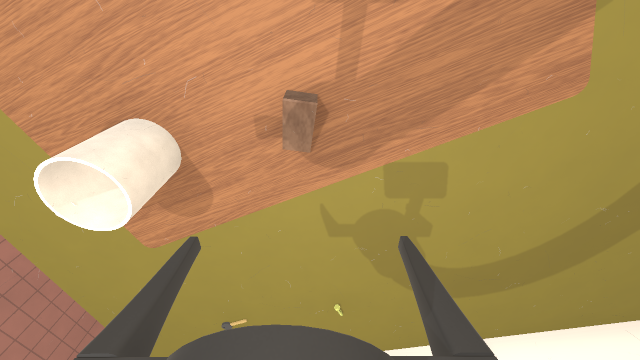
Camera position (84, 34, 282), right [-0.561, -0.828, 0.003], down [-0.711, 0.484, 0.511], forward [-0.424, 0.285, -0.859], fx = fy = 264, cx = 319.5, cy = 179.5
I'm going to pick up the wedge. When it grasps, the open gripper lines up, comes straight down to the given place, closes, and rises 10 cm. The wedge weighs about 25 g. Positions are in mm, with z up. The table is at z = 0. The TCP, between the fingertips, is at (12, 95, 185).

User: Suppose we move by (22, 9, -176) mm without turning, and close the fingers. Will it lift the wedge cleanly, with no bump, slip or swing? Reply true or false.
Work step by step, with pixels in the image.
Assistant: Open fingertips: (243, 112) and (338, 112)
Their height above the table: 9 mm
Way in: clear.
The fingers overlap it by 21 mm from their tips.
Width at the pads: 31 mm
Once gripped, the pads press on it head-on.
Weight: about 25 g
Center of mass: (299, 117), 5 mm horizontally from the middle of where it's gripped
The pads can hold that.
Answer: true

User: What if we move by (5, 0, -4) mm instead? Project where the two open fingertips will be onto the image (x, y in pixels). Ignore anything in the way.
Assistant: (194, 229) and (392, 229)

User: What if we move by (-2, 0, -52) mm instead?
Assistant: (232, 188) and (379, 187)

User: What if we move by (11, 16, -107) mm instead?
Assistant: (225, 151) and (342, 151)
